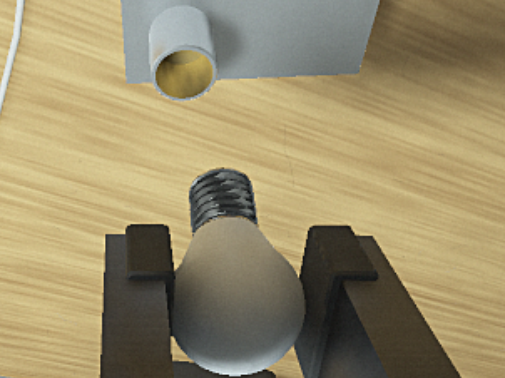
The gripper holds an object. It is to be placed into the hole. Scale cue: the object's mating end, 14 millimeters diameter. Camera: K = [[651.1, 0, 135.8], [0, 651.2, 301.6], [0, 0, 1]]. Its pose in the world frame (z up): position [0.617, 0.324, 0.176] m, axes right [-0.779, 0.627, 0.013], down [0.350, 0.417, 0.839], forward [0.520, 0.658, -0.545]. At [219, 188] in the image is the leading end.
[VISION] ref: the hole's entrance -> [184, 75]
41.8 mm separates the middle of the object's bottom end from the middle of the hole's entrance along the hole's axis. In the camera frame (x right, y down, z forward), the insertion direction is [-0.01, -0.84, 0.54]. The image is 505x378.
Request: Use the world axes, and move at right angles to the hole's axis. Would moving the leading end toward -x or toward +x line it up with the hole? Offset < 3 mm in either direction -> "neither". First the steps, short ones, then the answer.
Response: Move to the right ≈ -5.7 mm, along [-0.87, 0.50, 0.00]
Move further from the camera ≈ 2.2 mm, along [0.50, 0.87, 0.00]
x: -5.7 × -0.87 + 2.2 × 0.5 = 6.1 mm
Final answer: +x

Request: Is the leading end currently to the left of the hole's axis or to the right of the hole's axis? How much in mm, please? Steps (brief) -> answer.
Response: Leading end at [219, 188], hole at [184, 75]
Gap along the axis ≈ 41.8 mm
Pushed straight in, it lands at [206, 64]
Its miss has a component of 22.8 px to the right
Scale that way ≈ 3.99 px/mm
Offset = 22.8 / 3.99 = 5.7 mm
Final answer: right, 5.7 mm

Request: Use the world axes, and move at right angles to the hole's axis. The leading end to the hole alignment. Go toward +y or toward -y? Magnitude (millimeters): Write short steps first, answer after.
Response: Move to the right ≈ -5.7 mm, along [-0.87, 0.50, 0.00]
Move further from the camera ≈ 2.2 mm, along [0.50, 0.87, 0.00]
y: -5.7 × 0.5 + 2.2 × 0.87 = -0.9 mm
Final answer: -y, 0.9 mm

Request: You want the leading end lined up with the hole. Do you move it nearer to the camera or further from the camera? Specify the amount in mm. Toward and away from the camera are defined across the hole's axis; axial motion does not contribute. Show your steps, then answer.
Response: Leading end at [219, 188], hole at [184, 75]
Gap along the axis ≈ 41.8 mm
Pushed straight in, it lands at [206, 64]
Its miss has a component of 7.3 px nearer to the camera
Scale that way ≈ 3.31 px/mm
Offset = 7.3 / 3.31 = 2.2 mm
Final answer: further, 2.2 mm

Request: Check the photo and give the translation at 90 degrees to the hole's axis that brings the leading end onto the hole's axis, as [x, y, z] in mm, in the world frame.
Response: [6.0, -0.9, 0.0]

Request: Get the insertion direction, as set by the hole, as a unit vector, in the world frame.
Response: [0.00, 0.00, -1.00]

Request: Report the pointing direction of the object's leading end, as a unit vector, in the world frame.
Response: [0.01, 0.00, -1.00]

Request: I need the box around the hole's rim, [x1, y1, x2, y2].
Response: [155, 50, 213, 98]

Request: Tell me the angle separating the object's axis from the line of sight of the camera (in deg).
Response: 48 degrees

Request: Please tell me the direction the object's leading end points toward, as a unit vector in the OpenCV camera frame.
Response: [-0.02, -0.84, 0.55]
